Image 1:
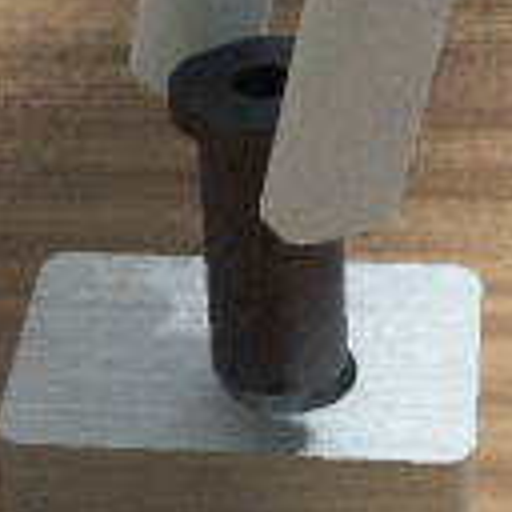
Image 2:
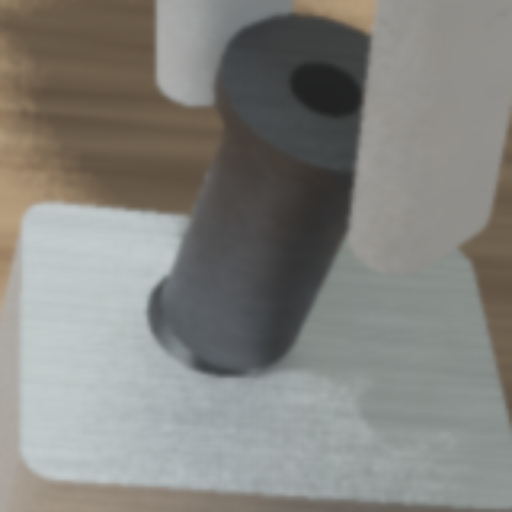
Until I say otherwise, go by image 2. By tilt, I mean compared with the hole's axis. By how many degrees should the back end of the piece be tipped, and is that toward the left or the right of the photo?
2°, toward the left.

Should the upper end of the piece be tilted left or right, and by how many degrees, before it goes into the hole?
Left, 2 degrees

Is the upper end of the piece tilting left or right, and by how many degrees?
Right, 2 degrees

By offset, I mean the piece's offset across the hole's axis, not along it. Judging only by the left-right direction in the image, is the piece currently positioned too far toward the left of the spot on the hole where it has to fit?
No

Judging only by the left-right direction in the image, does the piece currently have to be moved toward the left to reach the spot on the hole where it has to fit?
Yes

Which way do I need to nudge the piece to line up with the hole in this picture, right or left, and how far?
Left, 1 mm

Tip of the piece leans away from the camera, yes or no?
Yes
